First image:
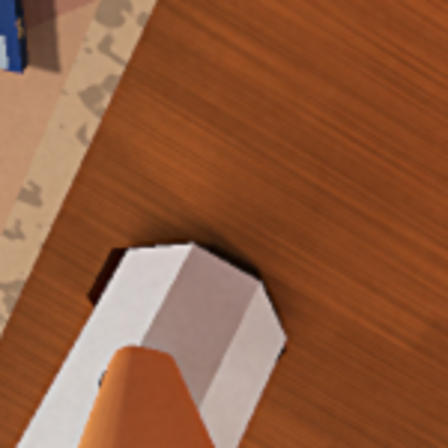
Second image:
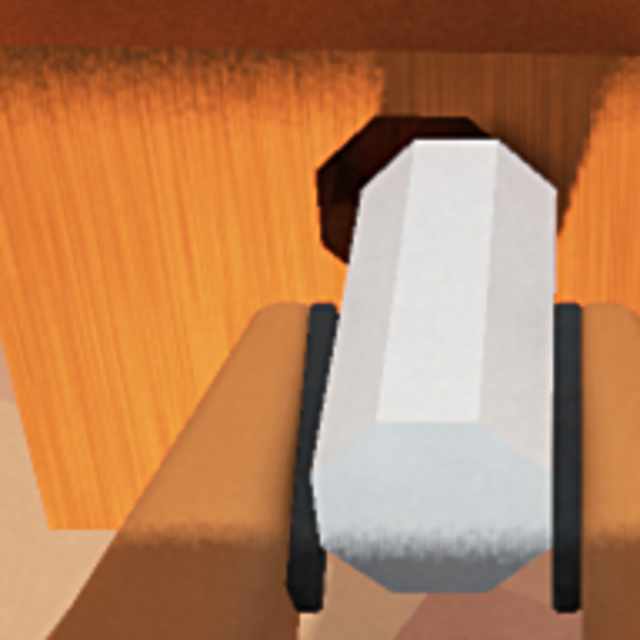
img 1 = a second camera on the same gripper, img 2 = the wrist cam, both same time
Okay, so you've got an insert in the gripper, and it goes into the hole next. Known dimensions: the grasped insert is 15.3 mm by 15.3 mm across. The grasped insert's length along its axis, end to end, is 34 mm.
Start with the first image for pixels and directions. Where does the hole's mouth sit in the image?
(185, 322)
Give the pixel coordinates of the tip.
(195, 315)
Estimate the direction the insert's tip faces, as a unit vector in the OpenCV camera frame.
[0.34, -0.76, 0.55]
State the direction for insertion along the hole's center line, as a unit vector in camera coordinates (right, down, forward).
[0.34, -0.76, 0.55]
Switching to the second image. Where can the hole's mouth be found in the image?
(425, 210)
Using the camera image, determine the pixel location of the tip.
(460, 223)
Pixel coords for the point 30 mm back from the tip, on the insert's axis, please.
(437, 471)
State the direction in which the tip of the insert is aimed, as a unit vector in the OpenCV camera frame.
[0.00, -0.65, 0.76]
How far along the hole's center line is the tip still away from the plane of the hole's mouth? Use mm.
1.3 mm
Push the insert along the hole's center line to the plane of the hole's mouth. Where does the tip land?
(461, 214)
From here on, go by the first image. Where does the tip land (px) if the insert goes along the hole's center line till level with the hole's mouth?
(200, 305)
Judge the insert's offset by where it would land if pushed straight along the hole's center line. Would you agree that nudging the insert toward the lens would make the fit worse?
Yes
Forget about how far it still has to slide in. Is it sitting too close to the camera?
Yes
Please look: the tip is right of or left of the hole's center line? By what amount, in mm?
right, 0.5 mm
